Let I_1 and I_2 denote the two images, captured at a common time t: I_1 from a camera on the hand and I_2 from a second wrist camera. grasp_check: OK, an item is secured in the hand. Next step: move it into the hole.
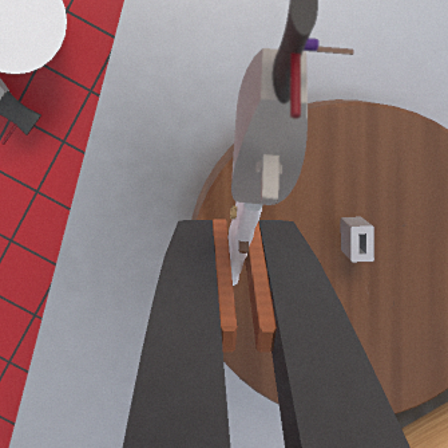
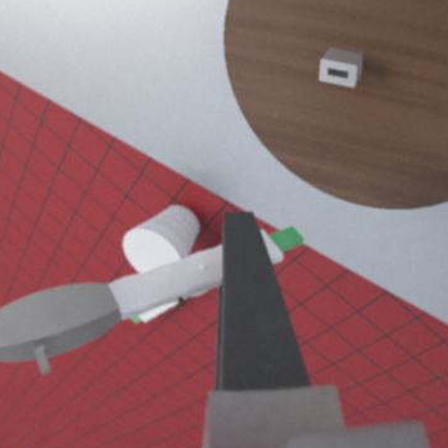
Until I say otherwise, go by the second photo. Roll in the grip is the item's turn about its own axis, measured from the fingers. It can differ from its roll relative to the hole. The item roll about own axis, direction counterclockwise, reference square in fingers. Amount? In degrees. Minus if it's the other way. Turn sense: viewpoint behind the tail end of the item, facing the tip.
-6
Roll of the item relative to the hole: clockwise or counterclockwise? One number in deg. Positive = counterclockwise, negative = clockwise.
-8
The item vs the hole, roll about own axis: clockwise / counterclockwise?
Clockwise
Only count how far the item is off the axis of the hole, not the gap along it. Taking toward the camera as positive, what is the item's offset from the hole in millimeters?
-29 mm
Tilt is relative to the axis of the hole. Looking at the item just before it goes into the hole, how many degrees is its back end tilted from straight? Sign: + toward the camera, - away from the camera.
-11°
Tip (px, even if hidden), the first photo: [228, 272]
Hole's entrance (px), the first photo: [362, 244]
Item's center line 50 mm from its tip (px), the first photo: [263, 148]
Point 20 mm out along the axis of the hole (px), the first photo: [398, 276]
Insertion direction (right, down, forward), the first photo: [0.01, -0.09, 1.00]
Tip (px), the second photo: [298, 234]
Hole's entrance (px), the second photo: [337, 73]
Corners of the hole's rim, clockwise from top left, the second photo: [327, 67], [348, 71], [347, 78], [327, 74]
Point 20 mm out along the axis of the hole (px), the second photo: [312, 112]
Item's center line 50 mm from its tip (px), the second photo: [64, 318]
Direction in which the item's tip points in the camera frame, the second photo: [0.90, -0.24, 0.37]
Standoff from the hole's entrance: 17 mm
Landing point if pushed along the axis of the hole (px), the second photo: [319, 192]
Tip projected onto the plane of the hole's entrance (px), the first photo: [221, 246]
